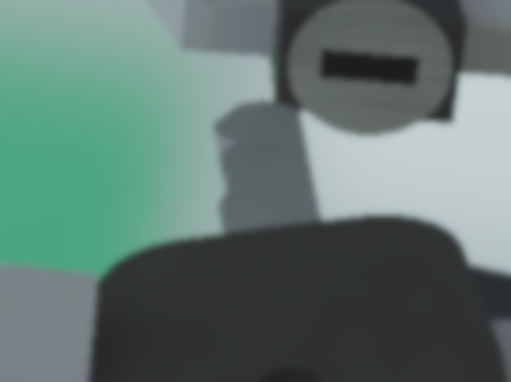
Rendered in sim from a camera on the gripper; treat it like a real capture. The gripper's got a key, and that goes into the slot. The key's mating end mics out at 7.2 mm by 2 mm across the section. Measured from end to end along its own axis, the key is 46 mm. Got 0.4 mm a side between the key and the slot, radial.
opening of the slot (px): (369, 67)
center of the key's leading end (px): (254, 112)
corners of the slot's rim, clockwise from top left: (321, 48), (420, 57), (416, 85), (318, 77)
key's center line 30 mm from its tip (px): (281, 307)
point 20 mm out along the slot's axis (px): (398, 207)
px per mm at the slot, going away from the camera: 10.7
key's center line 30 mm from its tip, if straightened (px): (272, 358)
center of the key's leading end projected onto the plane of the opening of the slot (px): (252, 83)
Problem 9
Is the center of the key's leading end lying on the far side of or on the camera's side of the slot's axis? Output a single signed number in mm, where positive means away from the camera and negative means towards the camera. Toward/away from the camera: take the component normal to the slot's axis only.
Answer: 0
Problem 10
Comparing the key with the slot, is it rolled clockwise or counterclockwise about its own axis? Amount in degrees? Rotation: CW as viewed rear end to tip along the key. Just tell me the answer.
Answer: counterclockwise, 15°
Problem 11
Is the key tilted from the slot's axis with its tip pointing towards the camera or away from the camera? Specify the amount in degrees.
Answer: away, 7°
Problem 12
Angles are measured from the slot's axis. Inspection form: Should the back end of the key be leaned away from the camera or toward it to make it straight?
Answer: The back end should be leaned 7° away from the camera.
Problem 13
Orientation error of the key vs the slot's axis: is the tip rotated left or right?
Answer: left
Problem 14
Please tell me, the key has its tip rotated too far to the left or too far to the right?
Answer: Too far to the left.
